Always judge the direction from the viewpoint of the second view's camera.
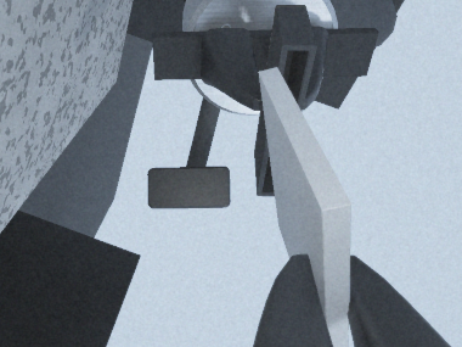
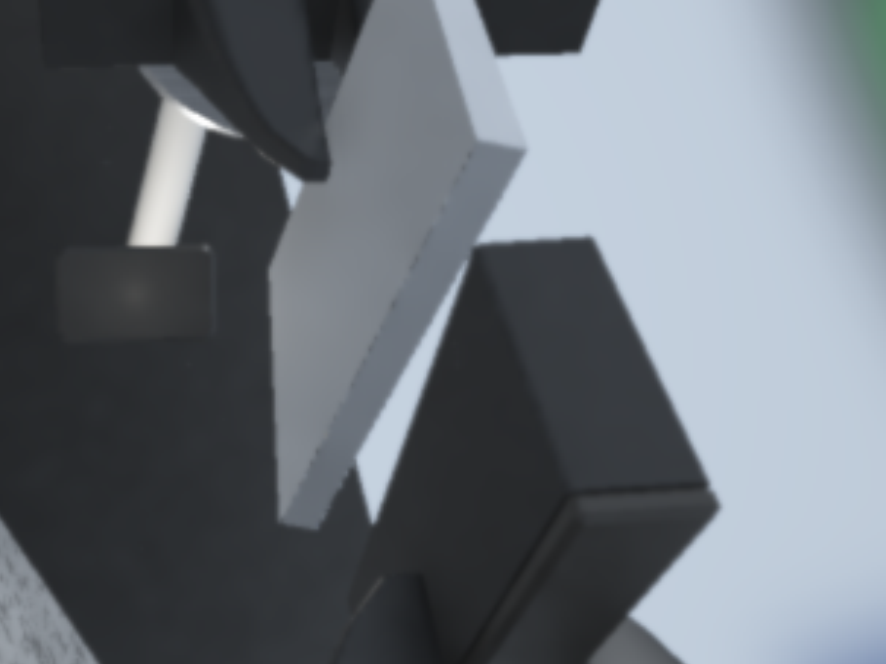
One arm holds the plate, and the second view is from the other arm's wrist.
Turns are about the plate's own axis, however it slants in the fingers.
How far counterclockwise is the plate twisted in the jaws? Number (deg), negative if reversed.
-12
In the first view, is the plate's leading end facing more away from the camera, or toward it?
Away
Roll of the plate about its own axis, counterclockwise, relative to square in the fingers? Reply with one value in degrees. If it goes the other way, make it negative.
-12
